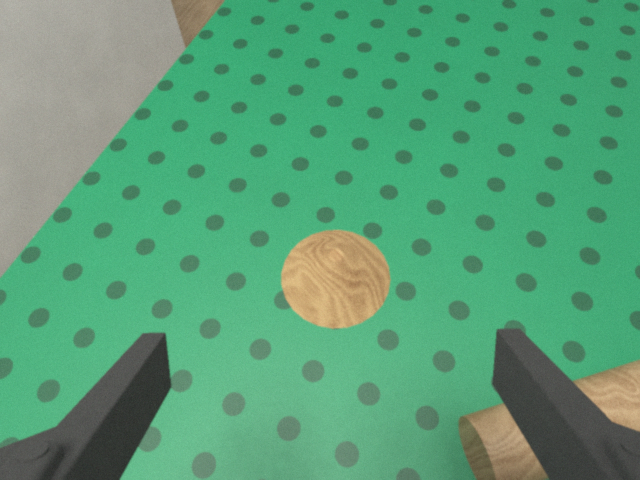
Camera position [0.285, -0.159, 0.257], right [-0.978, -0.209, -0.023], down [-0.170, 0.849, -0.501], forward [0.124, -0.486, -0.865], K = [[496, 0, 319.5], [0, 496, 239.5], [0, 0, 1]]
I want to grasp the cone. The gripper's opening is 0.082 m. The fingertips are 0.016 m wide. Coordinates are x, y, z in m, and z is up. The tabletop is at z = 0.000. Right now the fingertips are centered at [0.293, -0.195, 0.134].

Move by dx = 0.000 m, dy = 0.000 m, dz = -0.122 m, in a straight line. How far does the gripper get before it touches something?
All the way

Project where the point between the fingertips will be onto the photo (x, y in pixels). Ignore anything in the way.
[331, 436]

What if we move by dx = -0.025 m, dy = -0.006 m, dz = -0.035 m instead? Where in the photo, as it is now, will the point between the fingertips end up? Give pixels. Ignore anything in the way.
[414, 389]

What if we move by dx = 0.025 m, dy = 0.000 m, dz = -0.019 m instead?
[248, 361]

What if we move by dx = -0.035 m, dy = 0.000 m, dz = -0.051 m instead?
[434, 425]

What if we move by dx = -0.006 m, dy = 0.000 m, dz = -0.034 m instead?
[348, 395]

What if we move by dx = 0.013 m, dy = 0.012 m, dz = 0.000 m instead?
[267, 394]

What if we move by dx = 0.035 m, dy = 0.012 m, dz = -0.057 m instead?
[225, 419]
